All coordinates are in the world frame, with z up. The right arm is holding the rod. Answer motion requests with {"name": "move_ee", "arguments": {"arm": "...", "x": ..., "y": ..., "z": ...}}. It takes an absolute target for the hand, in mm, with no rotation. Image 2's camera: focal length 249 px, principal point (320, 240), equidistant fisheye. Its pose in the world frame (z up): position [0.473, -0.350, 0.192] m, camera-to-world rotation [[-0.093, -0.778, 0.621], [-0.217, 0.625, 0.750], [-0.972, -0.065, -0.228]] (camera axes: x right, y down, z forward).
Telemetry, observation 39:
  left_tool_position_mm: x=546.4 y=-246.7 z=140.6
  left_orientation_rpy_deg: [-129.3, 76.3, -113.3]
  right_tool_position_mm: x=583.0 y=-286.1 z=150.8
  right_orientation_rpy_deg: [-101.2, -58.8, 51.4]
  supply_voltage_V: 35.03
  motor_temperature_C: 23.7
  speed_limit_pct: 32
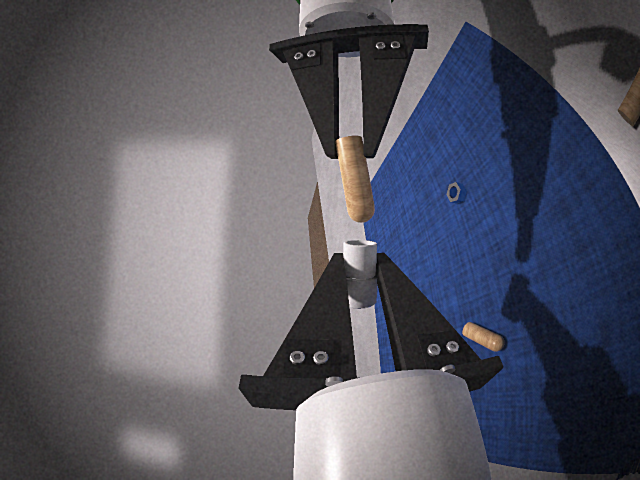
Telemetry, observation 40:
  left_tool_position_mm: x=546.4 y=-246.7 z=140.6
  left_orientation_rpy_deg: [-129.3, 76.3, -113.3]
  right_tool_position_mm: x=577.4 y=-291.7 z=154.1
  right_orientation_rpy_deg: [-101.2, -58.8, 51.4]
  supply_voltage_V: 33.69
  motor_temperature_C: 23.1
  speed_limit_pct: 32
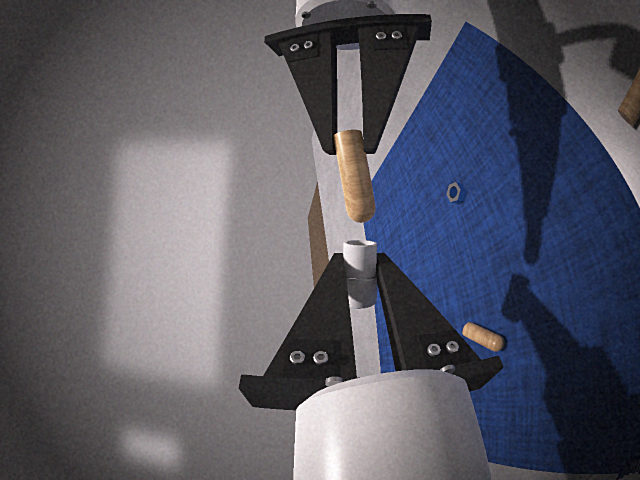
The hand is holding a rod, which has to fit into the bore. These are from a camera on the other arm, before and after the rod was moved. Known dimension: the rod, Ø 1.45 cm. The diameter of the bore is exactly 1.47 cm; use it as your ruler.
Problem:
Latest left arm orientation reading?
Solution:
[-129.3, 76.3, -113.3]
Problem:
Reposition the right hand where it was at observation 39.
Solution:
{"name": "move_ee", "arguments": {"arm": "right", "x": 583.0, "y": -286.1, "z": 150.8}}
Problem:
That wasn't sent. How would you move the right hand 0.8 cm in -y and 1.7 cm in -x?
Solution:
{"name": "move_ee", "arguments": {"arm": "right", "x": 560.4, "y": -299.7, "z": 154.1}}
